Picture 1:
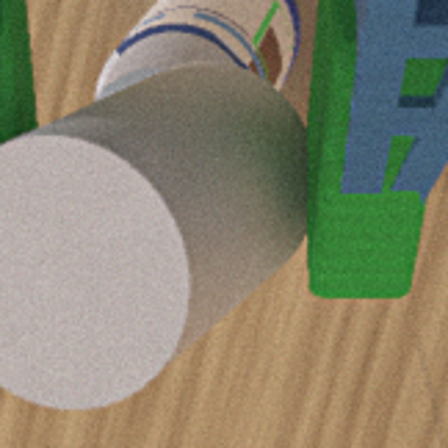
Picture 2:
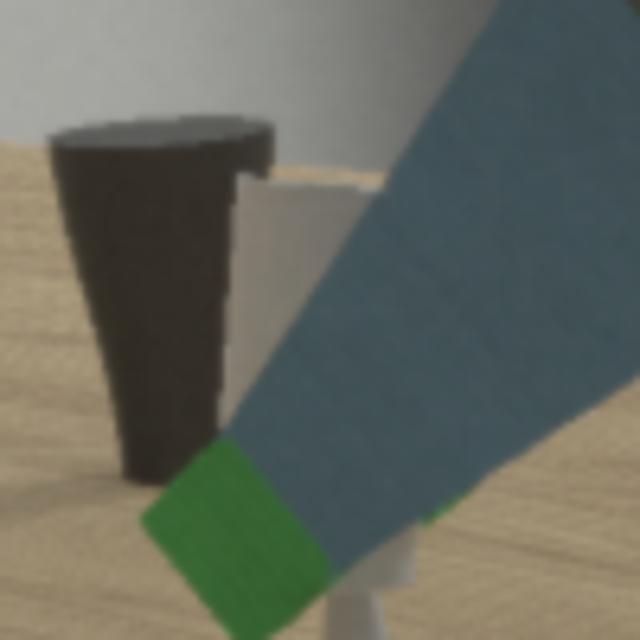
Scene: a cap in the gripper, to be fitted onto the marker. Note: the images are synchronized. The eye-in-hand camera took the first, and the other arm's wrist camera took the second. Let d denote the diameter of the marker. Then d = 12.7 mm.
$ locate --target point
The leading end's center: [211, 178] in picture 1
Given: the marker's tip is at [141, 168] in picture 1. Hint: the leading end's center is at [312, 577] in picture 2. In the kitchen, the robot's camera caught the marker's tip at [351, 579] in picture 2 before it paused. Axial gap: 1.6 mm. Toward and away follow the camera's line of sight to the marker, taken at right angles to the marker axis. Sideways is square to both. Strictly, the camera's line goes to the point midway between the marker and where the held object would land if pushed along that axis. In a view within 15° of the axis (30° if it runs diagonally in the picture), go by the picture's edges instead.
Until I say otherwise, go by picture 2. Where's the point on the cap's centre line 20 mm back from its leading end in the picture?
[329, 327]
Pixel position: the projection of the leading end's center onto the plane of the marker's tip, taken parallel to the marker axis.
[313, 596]
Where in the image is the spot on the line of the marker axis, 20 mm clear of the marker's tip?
[336, 337]
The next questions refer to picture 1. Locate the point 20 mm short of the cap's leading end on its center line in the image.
[121, 236]
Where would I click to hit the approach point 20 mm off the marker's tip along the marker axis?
[95, 239]
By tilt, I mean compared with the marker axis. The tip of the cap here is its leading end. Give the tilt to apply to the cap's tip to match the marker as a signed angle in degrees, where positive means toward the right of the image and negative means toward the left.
-10°
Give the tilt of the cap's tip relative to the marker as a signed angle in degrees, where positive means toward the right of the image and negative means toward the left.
+10°
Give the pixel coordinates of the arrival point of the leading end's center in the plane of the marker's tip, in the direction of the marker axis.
[213, 173]
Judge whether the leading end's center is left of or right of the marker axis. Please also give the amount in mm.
5 mm right
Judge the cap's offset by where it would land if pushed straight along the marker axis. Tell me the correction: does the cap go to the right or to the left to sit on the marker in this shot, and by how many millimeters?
To the left, 5 millimeters
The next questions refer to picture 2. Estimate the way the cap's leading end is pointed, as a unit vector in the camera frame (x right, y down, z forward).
[-0.07, 1.00, -0.02]
